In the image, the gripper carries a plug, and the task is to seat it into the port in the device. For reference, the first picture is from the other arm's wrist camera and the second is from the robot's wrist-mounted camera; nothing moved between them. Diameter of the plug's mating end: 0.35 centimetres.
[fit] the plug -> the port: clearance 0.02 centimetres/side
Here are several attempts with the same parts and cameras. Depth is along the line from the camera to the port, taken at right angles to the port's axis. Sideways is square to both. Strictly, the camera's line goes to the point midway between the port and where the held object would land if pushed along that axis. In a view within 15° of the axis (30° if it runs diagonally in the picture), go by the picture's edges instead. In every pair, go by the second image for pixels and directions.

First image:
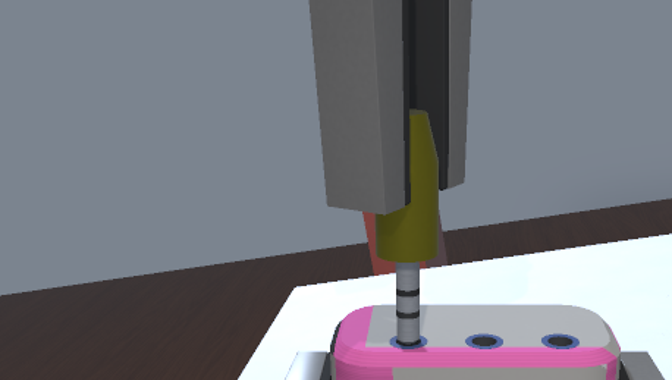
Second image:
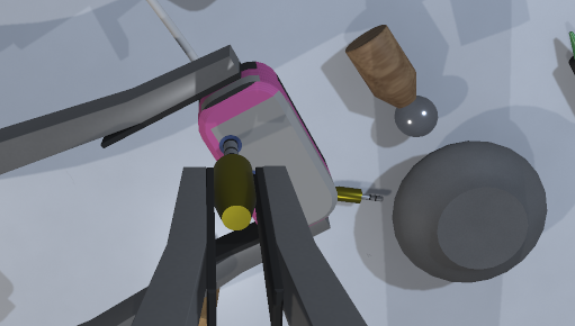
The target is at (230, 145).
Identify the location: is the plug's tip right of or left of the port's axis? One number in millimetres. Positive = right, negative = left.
0.0

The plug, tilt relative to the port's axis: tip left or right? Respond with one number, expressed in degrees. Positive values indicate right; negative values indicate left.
0

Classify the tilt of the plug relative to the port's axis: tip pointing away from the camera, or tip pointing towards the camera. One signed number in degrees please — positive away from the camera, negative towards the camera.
0

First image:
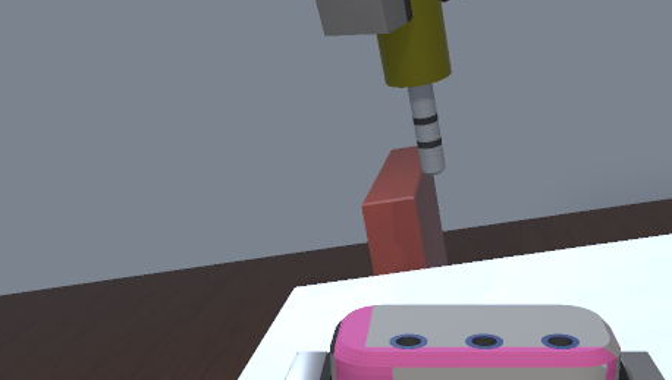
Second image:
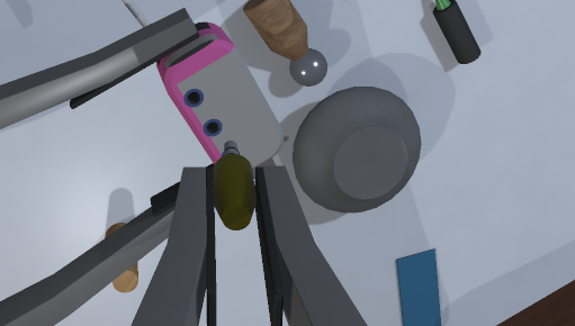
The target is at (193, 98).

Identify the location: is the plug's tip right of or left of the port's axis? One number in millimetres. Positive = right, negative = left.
+3.0

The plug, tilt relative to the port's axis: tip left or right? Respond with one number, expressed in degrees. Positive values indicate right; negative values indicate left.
+10

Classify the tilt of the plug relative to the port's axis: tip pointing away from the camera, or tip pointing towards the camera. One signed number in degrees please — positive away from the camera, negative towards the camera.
+8

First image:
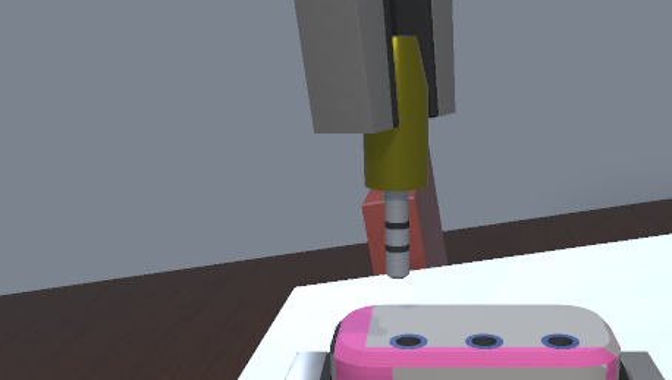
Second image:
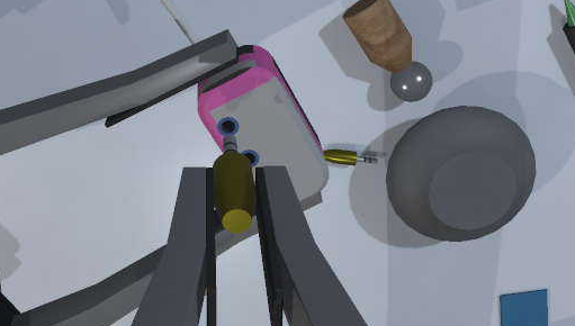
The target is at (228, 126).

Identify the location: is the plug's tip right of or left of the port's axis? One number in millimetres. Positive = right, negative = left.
+0.1

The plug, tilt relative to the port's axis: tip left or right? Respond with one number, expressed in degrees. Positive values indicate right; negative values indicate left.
-1

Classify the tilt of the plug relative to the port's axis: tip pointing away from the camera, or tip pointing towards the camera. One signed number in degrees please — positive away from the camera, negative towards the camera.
0

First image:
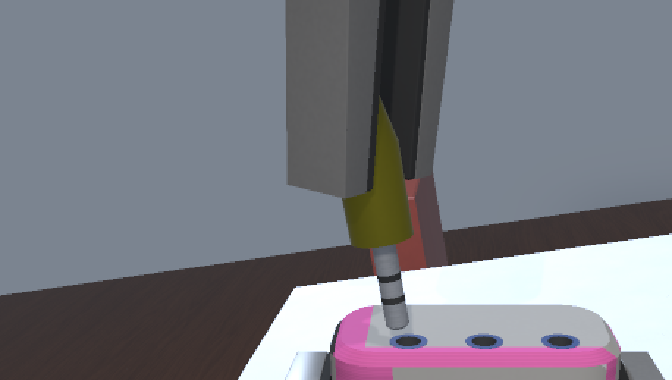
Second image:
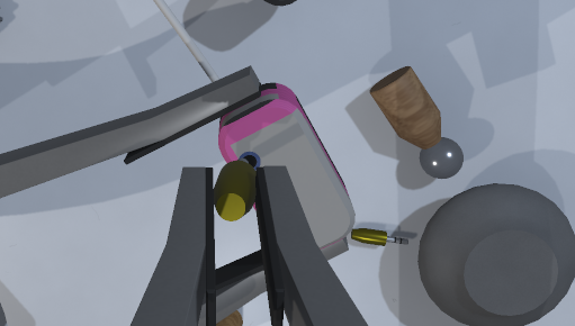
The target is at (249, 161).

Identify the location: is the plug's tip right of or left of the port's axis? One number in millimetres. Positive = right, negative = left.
-1.9

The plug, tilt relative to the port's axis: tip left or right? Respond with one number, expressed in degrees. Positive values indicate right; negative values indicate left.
+4

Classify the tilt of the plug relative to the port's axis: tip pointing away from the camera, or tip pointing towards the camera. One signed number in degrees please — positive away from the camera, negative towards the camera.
+8

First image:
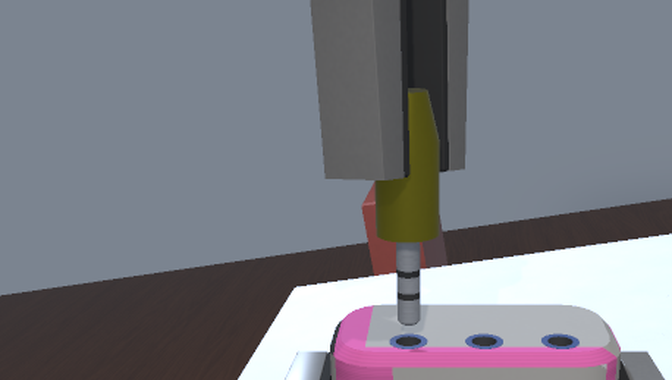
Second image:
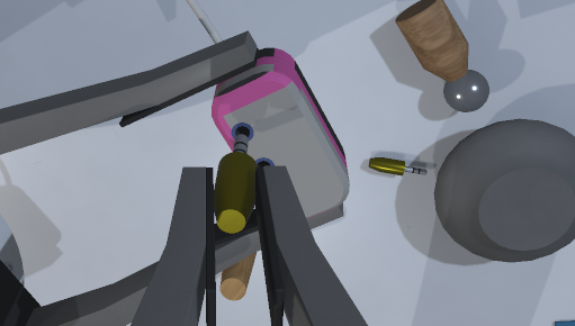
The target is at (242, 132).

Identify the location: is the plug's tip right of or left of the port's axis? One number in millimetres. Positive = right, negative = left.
0.0

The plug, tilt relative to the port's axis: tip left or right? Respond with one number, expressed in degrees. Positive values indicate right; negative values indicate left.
0

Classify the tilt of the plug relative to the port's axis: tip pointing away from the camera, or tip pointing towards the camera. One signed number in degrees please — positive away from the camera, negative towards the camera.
0

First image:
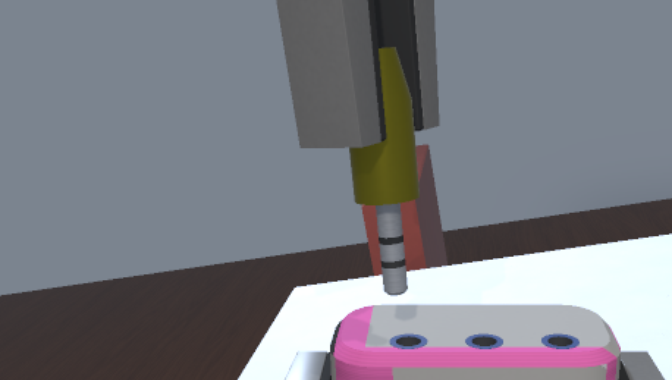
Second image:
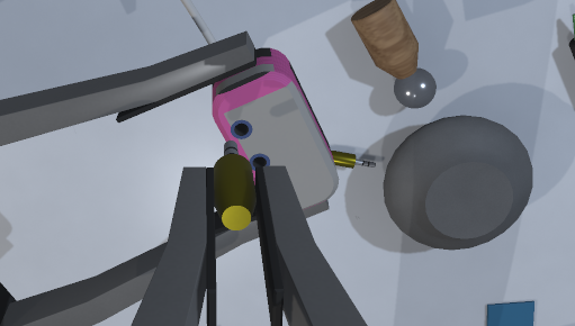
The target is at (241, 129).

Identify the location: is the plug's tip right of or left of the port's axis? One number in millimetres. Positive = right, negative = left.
-3.0

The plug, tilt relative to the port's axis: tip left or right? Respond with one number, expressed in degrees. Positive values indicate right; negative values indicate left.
-1

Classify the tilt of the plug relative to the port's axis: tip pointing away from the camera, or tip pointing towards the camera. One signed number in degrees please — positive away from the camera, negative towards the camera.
+5
